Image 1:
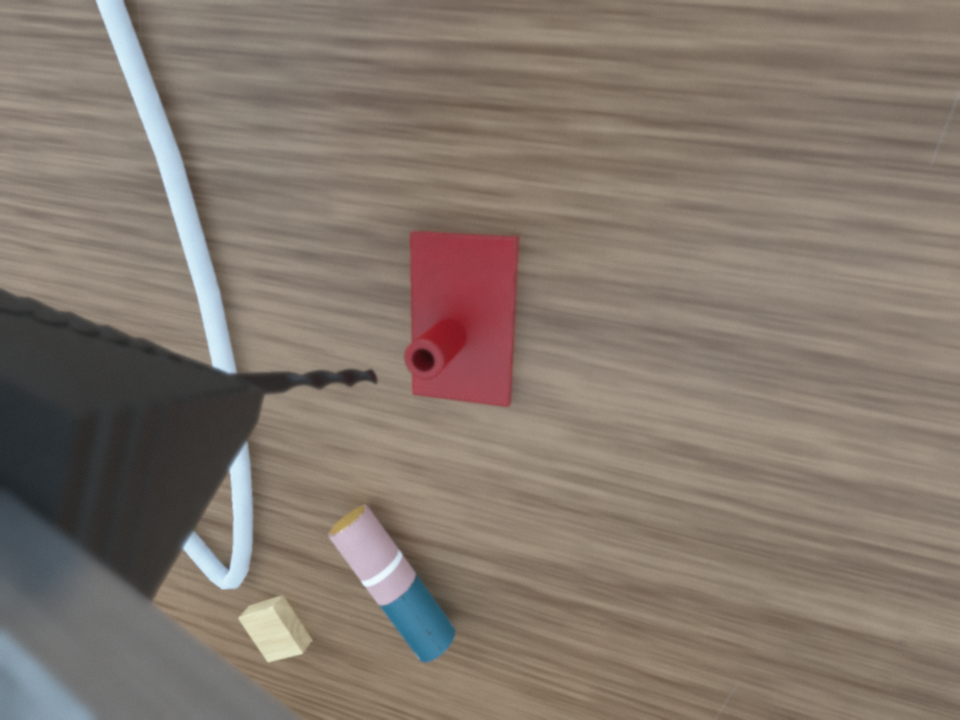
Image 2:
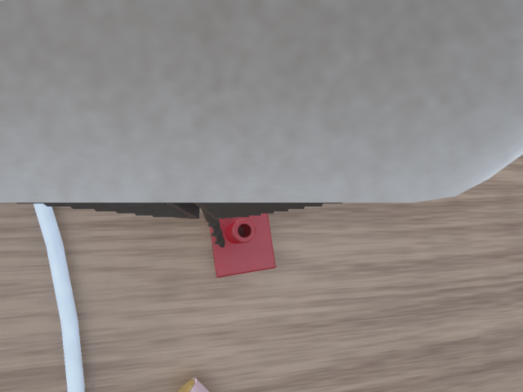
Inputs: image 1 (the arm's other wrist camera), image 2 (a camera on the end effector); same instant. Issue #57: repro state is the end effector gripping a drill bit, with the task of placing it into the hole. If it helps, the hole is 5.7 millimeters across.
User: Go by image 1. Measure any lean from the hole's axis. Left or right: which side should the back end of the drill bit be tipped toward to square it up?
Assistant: Right
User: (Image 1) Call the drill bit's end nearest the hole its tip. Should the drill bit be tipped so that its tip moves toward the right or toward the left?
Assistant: Its tip should move toward the left.
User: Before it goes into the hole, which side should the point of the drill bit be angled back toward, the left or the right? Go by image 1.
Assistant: It should be angled back toward the left.
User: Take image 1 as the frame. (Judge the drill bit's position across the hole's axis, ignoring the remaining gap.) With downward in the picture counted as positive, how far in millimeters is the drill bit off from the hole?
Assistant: +3.7 mm
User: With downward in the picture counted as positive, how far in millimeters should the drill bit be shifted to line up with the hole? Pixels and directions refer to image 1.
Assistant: -3.7 mm
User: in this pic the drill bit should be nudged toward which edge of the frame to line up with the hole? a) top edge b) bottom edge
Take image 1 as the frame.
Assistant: a
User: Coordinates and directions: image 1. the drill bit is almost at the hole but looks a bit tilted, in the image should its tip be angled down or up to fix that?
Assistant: its tip should be angled up.
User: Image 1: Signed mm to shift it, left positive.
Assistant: -10.8 mm
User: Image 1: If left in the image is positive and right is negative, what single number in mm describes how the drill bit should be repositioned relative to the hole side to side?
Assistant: -10.8 mm
